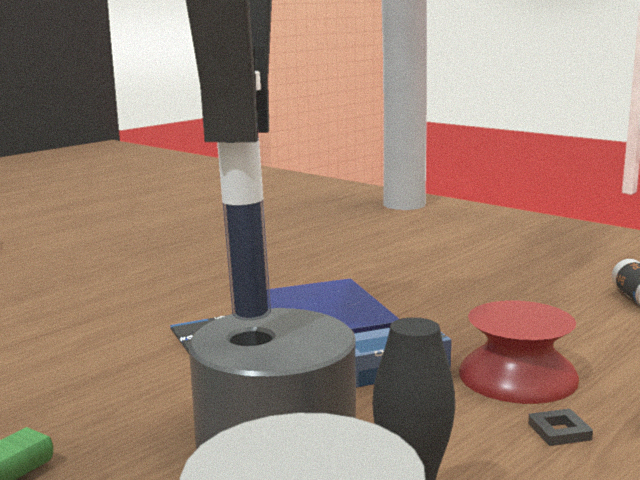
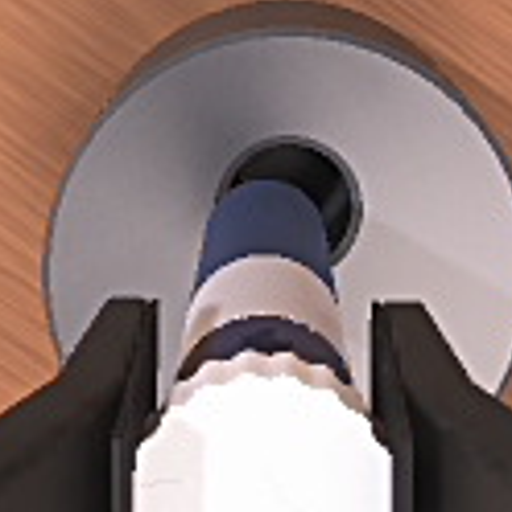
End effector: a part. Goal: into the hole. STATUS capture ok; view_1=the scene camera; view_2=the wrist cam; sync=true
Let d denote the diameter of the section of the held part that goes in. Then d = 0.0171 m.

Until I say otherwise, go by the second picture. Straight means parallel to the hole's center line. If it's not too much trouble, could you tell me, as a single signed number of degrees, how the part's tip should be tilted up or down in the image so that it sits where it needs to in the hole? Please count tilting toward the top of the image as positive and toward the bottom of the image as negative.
+2°
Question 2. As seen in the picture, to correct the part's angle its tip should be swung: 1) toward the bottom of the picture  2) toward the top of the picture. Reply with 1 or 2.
2
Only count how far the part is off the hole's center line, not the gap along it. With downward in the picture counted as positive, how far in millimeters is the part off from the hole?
+1.6 mm
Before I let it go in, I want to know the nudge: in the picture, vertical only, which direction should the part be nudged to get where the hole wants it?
Up
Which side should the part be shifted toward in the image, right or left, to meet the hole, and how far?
Right, 3.5 mm
